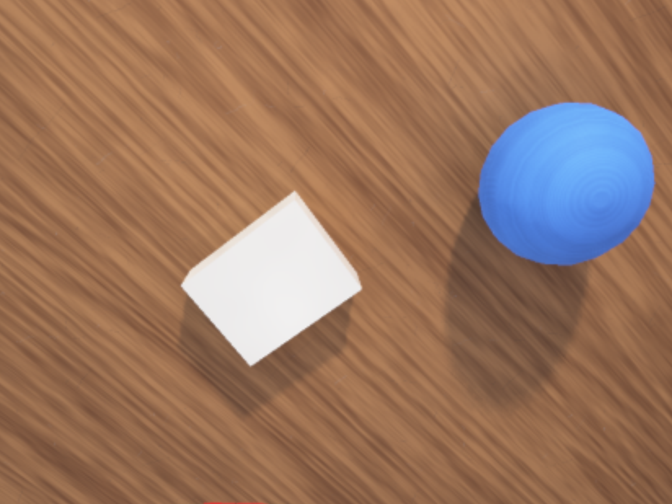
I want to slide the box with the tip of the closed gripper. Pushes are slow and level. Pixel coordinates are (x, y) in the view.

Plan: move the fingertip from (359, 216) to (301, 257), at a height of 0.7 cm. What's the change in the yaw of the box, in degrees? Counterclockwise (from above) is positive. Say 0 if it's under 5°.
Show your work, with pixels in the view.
In the view, it goes mostly left.
The center of mass is at (272, 279). Projected to the push's height, it's at (273, 275).
The push's line passes through the center of mass.
Pushing left, through the center of mass, slides it with almost no turn.
Answer: 0
